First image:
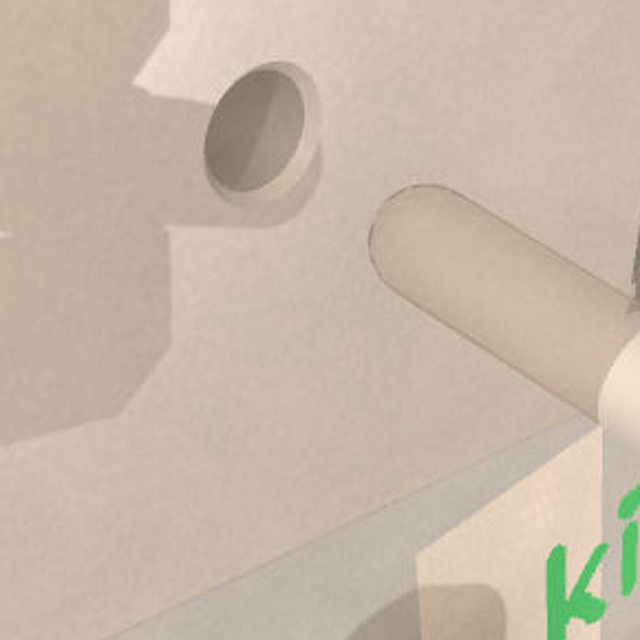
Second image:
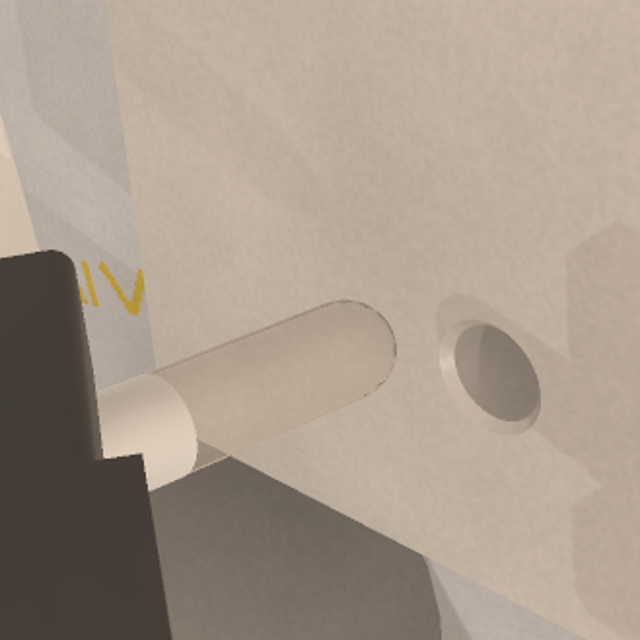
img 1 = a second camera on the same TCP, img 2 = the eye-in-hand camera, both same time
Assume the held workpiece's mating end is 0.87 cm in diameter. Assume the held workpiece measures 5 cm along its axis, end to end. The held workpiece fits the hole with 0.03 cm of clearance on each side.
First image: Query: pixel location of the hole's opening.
(264, 135)
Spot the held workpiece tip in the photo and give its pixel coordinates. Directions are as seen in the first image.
(386, 217)
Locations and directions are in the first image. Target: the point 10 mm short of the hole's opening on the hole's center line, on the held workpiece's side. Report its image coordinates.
(363, 184)
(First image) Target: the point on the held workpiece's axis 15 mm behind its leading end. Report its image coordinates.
(538, 312)
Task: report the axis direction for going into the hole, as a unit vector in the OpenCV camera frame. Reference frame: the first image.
[-0.80, -0.40, 0.44]
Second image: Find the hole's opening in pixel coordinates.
(488, 377)
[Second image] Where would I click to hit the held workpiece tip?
(380, 336)
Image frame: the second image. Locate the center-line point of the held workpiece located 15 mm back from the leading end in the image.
(249, 389)
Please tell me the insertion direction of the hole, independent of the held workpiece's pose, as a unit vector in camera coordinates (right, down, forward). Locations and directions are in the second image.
[0.80, -0.43, 0.43]
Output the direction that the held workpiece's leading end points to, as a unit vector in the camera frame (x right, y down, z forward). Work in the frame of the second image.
[0.83, -0.32, 0.46]
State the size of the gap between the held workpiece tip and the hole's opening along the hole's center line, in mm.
6.8 mm
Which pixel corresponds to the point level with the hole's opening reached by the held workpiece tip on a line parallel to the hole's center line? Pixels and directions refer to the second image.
(434, 304)
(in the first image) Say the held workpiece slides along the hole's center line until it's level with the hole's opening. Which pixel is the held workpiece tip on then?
(322, 185)
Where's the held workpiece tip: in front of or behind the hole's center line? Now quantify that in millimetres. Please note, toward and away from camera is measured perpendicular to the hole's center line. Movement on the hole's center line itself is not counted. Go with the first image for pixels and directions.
Behind, 7.9 mm
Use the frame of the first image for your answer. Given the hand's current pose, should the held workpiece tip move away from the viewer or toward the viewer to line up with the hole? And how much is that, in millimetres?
Toward, 7.9 mm
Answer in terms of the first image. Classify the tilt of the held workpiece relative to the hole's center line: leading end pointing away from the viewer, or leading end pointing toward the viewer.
Toward
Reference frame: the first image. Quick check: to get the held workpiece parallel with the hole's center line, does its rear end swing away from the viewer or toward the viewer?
Toward
